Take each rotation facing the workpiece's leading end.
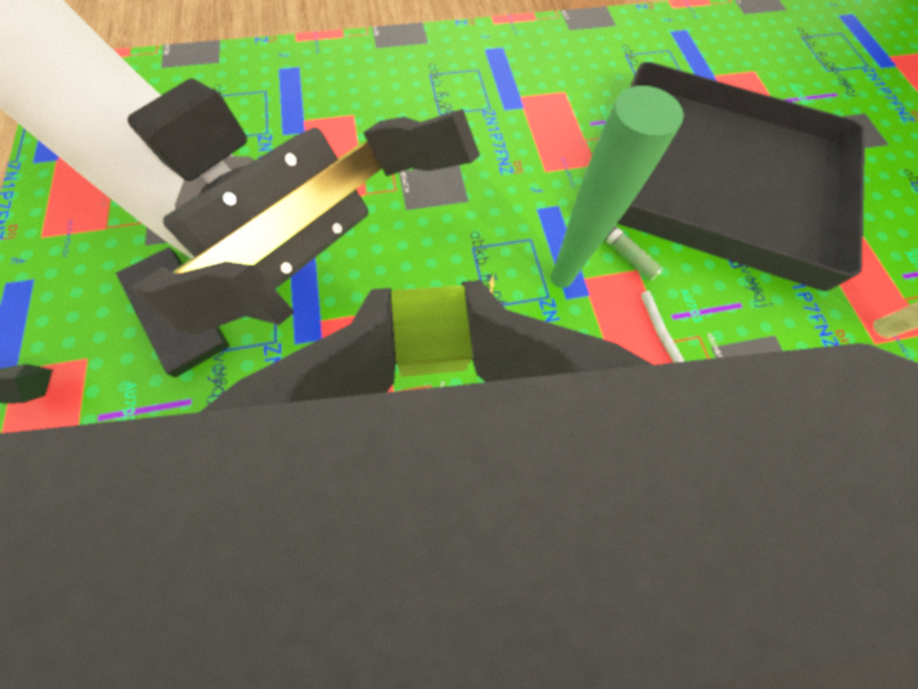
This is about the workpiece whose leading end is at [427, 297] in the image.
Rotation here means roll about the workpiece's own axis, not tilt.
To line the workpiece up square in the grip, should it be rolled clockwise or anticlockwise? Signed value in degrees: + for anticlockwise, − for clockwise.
-2.8
